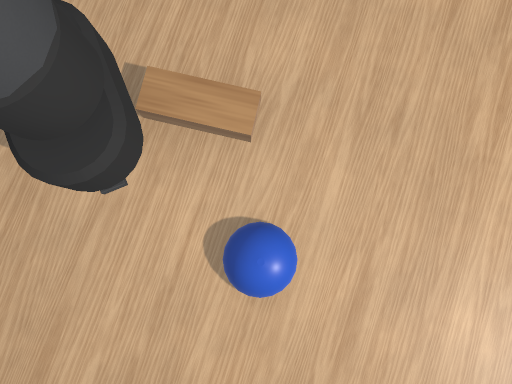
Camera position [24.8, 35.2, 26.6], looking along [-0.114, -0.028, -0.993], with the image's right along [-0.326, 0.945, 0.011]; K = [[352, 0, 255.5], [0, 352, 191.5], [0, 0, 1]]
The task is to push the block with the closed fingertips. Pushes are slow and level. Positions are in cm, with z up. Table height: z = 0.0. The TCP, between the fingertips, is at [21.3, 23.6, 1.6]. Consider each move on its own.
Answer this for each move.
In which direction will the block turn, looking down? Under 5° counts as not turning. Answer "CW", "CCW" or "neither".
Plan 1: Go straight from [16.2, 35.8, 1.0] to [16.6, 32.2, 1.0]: neither
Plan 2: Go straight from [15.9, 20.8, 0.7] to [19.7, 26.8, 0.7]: CCW
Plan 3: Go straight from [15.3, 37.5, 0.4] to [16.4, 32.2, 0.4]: neither
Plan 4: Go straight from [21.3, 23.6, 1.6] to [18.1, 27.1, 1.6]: CW
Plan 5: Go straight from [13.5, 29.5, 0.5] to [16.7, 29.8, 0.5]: CW
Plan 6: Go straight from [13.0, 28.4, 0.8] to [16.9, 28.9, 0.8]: CW
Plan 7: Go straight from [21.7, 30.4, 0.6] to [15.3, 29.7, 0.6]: CCW
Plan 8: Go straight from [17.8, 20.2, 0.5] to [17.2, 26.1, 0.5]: neither
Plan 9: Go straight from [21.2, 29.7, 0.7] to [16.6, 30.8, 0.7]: CCW
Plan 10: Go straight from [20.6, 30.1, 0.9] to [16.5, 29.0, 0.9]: CCW
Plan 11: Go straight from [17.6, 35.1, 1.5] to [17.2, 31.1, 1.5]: neither
